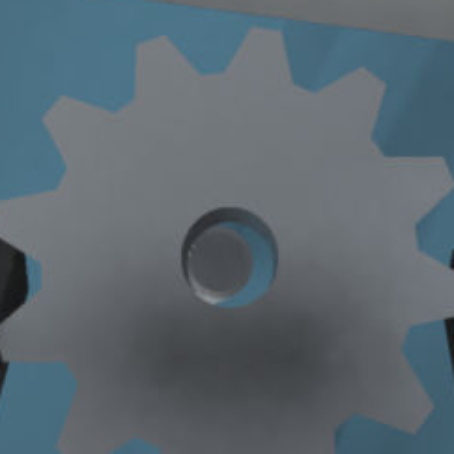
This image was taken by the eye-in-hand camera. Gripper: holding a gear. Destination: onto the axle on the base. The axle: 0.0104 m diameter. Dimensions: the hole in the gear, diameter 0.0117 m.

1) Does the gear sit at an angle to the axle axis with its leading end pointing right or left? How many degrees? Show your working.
Leading end at (230, 266)
10 mm back along its center line: (229, 260)
If it were straight, that would be at (240, 259)
The difference has a component of 10.4 px left
At about 7.85 px/mm, that's 10.4 / 7.85 = 1.3 mm
Its back end leans asin(1.3 / 10) = 7° that way, so its leading end points right
=> 7° right
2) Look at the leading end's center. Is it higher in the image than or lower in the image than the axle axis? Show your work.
Leading end at (230, 266), axle at (218, 261)
Gap along the axis ≈ 9.7 mm
Pushed straight on, it lands at (221, 271)
Its miss has a component of 10.1 px toward the bottom of the picture
Scale that way ≈ 7.12 px/mm
Offset = 10.1 / 7.12 = 1.4 mm
=> Lower
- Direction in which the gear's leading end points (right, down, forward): [0.00, 0.31, 0.95]
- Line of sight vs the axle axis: 8°
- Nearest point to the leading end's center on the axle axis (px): (226, 255)
